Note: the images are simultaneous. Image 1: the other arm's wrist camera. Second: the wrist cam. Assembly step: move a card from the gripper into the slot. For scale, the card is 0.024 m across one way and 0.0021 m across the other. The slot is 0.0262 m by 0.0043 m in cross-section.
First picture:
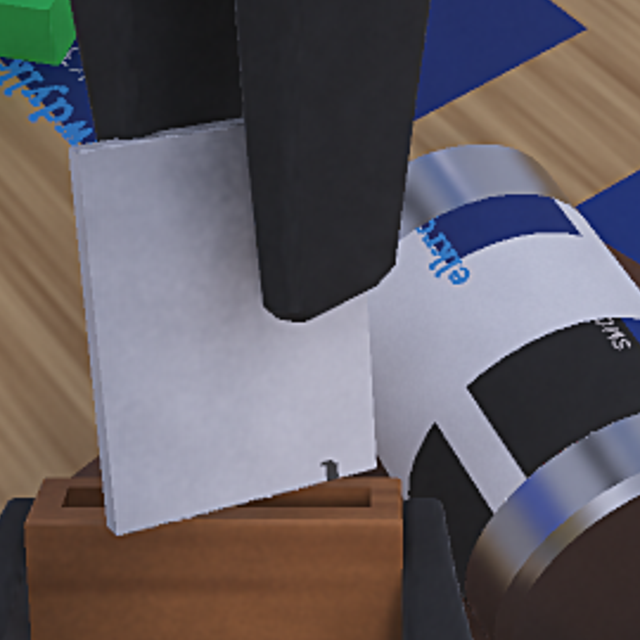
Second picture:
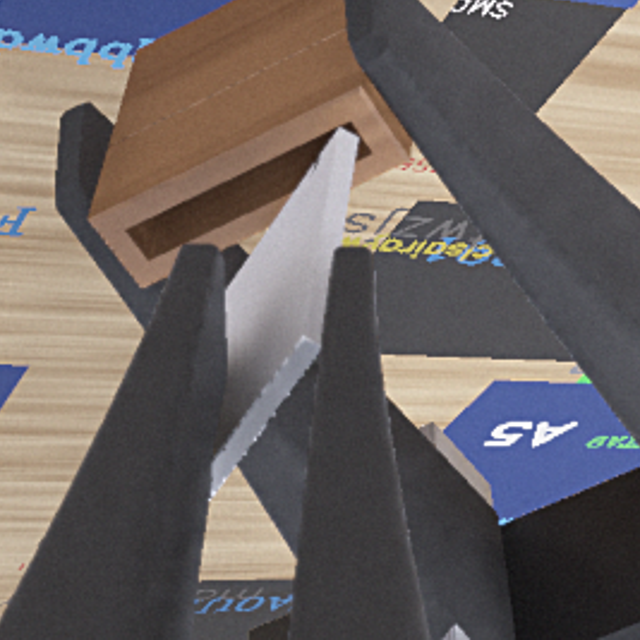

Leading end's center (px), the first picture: (245, 498)
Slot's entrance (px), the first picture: (217, 497)
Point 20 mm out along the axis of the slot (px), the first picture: (211, 274)
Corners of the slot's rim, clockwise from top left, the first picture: (68, 487), (370, 487), (370, 507), (60, 507)
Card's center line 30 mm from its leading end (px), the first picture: (218, 149)
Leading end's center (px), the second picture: (288, 217)
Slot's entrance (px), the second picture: (247, 192)
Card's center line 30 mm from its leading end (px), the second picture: (248, 419)
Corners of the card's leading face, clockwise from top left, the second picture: (339, 126), (358, 136), (241, 302), (222, 293)
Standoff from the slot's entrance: 1.5 mm
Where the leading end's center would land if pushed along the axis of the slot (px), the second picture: (290, 208)
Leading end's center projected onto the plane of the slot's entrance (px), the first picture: (246, 514)

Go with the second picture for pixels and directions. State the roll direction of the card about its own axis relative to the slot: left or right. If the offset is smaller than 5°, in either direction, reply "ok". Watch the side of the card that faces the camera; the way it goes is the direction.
Left

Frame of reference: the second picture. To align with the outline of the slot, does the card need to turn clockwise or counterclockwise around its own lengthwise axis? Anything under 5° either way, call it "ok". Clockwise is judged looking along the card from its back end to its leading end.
Clockwise

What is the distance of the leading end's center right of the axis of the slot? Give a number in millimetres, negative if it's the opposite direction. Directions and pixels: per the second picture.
4.4

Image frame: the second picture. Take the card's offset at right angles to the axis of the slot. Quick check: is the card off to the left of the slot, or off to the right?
It's off to the right.

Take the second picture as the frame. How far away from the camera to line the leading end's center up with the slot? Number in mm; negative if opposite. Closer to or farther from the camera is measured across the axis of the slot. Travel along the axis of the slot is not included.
-1.2

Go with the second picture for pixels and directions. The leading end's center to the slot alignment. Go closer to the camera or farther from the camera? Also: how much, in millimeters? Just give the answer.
Closer, 1.2 mm

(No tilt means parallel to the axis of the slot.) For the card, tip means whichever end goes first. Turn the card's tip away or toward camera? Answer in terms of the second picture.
away

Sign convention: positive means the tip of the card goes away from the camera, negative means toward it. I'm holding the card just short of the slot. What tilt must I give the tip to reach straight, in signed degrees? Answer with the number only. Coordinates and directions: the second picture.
2

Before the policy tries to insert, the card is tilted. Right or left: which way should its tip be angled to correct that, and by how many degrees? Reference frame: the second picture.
Left, 2 degrees

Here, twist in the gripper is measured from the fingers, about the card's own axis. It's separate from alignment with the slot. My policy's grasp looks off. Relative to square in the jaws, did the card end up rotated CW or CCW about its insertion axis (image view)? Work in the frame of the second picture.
CW

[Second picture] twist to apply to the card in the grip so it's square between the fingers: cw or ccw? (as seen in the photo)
ccw
